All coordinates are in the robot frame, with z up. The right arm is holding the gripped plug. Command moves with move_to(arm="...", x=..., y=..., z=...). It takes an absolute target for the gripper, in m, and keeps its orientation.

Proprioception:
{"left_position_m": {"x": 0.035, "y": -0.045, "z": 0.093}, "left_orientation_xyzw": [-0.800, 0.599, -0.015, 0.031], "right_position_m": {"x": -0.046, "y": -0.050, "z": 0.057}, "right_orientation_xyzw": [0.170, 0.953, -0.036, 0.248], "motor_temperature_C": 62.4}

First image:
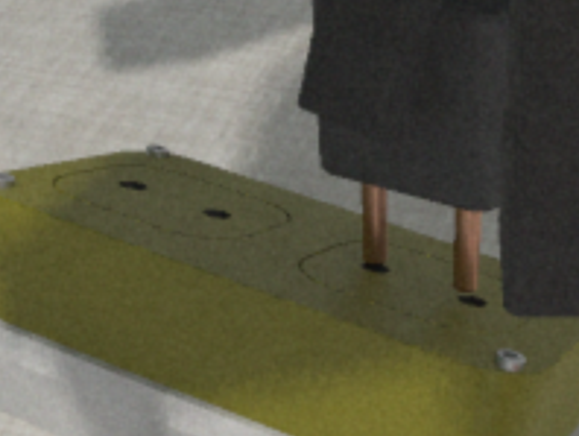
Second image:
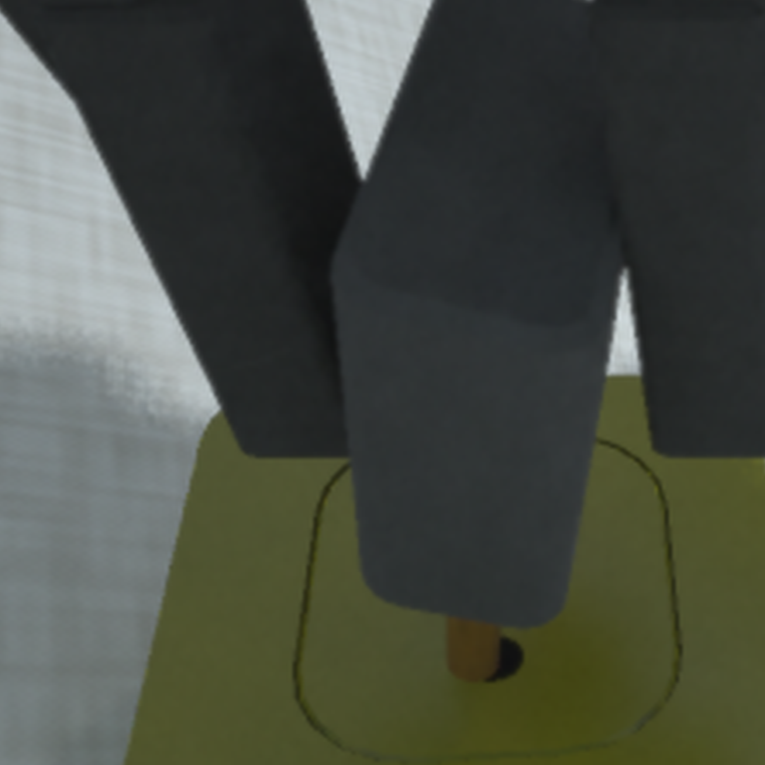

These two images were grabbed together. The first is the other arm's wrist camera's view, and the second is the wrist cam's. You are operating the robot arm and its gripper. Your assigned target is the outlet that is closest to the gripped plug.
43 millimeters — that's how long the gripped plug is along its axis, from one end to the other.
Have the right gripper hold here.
move_to(arm="right", x=-0.046, y=-0.050, z=0.057)

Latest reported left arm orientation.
[-0.800, 0.599, -0.015, 0.031]
